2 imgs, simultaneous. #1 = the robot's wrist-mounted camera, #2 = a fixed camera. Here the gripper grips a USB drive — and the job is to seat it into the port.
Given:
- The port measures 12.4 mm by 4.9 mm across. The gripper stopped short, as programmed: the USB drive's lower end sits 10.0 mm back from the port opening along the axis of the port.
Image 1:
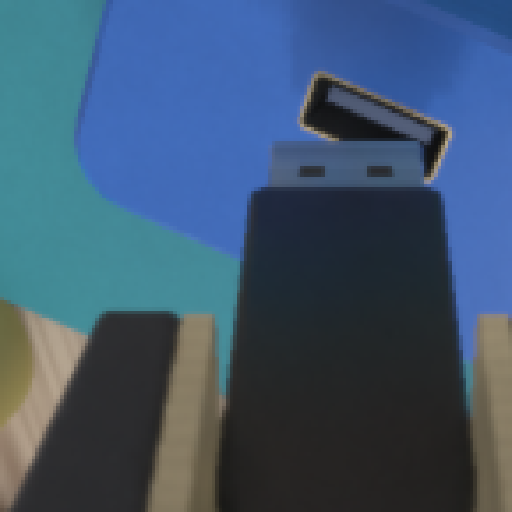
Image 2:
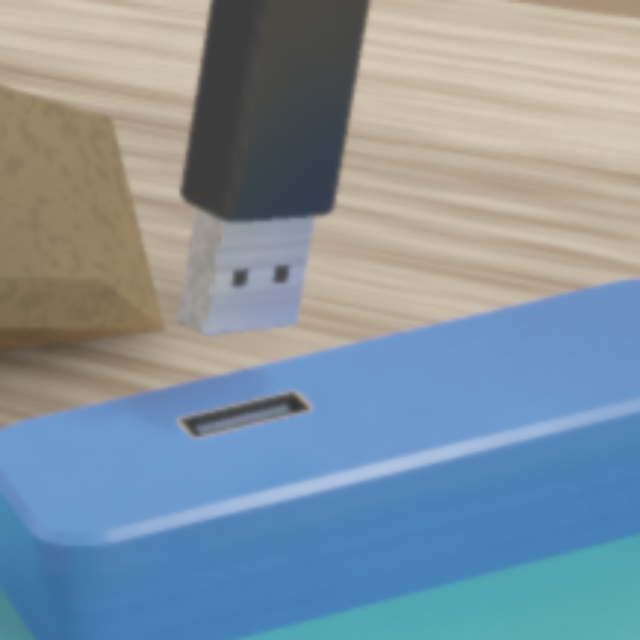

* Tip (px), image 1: [346, 166]
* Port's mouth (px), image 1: [374, 126]
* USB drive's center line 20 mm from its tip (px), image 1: [346, 287]
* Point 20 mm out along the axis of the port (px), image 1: [313, 208]
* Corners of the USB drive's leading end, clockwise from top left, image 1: [271, 140], [420, 140], [419, 192], [272, 192]
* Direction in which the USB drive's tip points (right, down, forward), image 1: [0.00, -0.59, 0.81]
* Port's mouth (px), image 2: [245, 414]
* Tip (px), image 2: [237, 323]
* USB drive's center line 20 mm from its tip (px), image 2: [269, 128]
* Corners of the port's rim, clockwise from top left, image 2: [178, 419], [293, 392], [311, 410], [195, 438]
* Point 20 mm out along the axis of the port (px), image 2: [226, 228]
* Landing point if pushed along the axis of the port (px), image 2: [245, 415]
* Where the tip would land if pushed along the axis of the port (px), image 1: [374, 128]
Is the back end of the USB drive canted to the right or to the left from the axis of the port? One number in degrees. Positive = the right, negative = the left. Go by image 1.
14
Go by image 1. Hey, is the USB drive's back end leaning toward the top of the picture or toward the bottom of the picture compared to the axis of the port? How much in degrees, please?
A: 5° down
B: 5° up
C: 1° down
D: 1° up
A
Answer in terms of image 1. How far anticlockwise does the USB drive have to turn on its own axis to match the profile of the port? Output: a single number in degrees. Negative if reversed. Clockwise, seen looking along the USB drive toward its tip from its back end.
-19
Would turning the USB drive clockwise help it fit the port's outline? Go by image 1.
Yes.
